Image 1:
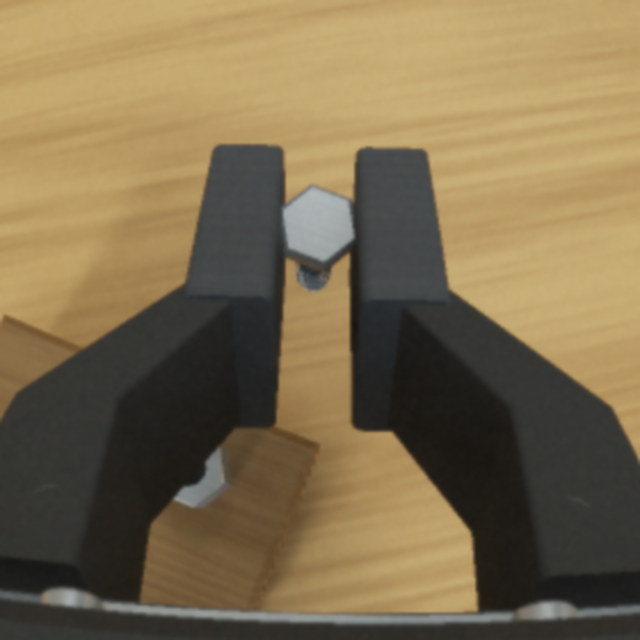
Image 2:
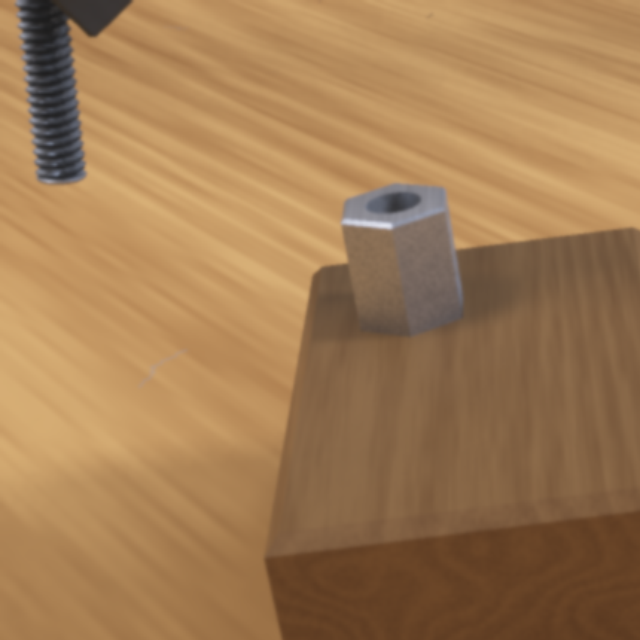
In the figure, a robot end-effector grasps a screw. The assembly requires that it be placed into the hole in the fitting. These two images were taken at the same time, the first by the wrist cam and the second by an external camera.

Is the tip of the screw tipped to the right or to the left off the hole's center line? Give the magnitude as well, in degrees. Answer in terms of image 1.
Left, 1°
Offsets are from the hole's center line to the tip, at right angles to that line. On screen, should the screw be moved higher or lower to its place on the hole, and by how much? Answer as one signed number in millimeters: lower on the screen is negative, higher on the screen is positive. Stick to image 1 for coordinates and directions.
-33 mm
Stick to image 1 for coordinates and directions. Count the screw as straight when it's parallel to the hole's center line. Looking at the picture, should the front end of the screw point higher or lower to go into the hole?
lower
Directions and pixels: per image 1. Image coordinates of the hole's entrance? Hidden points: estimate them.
(187, 467)
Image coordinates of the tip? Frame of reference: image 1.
(313, 274)
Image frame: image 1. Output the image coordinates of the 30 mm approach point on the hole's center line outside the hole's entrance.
(155, 457)
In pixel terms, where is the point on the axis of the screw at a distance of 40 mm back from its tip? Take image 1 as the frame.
(318, 226)
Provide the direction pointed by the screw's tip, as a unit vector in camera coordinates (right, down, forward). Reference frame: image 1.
[0.00, 0.15, 0.99]
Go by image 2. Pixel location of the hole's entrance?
(393, 202)
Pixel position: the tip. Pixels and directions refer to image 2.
(61, 178)
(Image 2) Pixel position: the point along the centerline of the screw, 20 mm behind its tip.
(42, 8)
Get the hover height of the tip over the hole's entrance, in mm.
5 mm
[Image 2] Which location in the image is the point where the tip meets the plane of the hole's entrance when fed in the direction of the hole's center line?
(72, 219)
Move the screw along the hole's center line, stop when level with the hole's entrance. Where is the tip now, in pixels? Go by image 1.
(313, 282)
